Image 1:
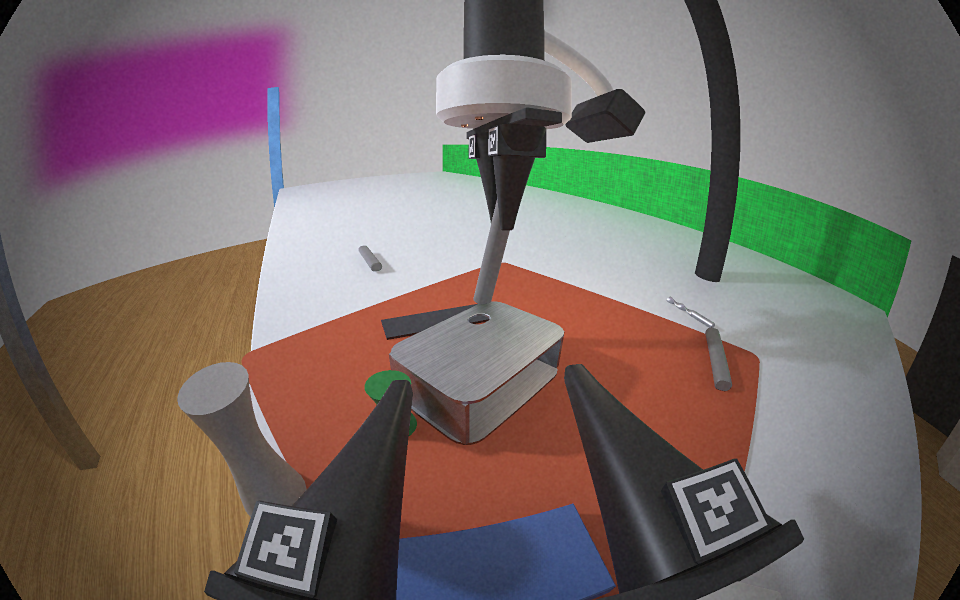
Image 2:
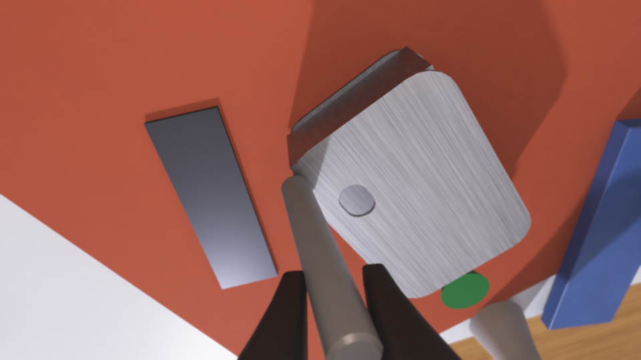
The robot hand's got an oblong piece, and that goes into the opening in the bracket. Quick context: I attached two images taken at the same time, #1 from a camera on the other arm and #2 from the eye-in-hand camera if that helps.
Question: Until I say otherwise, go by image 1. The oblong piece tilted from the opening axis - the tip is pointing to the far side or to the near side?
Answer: far side
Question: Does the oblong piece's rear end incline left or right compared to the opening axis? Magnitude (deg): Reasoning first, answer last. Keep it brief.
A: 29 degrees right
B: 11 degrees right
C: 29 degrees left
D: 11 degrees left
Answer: Tip at [482, 301]
50 mm back along its center line: [498, 236]
If it were straight, that would be at [484, 234]
The difference has a component of 14.3 px right
At about 1.5 px/mm, that's 14.3 / 1.5 = 9.5 mm
Its rear end leans asin(9.5 / 50) = 11° that way, so its tip points left
=> B
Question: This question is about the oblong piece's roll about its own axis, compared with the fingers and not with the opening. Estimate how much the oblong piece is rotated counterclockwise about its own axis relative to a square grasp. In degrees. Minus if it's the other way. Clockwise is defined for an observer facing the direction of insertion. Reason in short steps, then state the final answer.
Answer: Across its tip, its midline runs from [475, 302] to [488, 299]
Square in the fingers, that would run from [474, 300] to [490, 301]
So it's rolled about 23° counterclockwise
=> 23
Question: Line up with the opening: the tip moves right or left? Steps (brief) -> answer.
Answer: Tip at [482, 301], opening at [479, 318]
Gap along the axis ≈ 1.2 mm
Pushed straight in, it lands at [482, 302]
Its miss has a component of 2.5 px right
Scale that way ≈ 1.44 px/mm
Offset = 2.5 / 1.44 = 1.7 mm
=> left
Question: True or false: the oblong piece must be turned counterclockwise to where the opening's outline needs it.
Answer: True
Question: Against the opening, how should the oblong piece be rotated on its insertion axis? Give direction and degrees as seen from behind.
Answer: Anticlockwise 10°
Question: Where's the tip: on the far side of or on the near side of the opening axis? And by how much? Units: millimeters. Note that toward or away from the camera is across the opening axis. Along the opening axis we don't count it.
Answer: far side, 24.4 mm
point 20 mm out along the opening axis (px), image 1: [479, 291]
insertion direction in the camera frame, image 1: [-0.02, 0.90, 0.43]
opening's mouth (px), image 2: [357, 201]
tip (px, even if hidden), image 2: [297, 191]
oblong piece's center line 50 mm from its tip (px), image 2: [323, 263]
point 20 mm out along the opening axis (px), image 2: [368, 233]
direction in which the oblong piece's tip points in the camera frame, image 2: [-0.20, -0.34, 0.92]
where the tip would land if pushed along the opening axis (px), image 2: [297, 190]
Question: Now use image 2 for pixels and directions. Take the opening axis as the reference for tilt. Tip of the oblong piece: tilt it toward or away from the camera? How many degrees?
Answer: Toward, 9°
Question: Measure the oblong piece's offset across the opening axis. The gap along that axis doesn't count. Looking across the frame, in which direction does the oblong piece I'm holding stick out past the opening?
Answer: To the left.
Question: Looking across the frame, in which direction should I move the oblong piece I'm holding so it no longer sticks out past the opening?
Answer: To the right.
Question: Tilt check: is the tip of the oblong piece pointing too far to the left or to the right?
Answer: left
